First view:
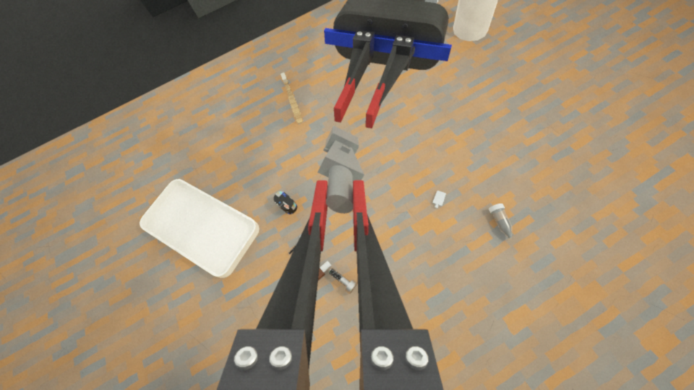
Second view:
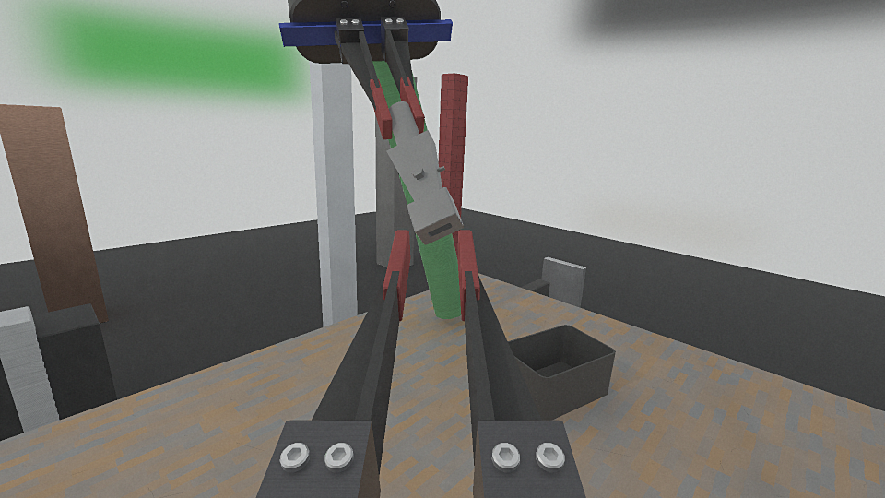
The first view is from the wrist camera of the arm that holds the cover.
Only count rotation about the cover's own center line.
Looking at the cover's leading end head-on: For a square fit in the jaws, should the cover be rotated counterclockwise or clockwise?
clockwise

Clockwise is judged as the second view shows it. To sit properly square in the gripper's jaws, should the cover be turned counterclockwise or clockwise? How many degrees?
clockwise, 27°

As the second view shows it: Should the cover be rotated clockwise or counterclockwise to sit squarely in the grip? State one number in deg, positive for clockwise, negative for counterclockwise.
27

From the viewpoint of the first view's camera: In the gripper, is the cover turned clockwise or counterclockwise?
clockwise
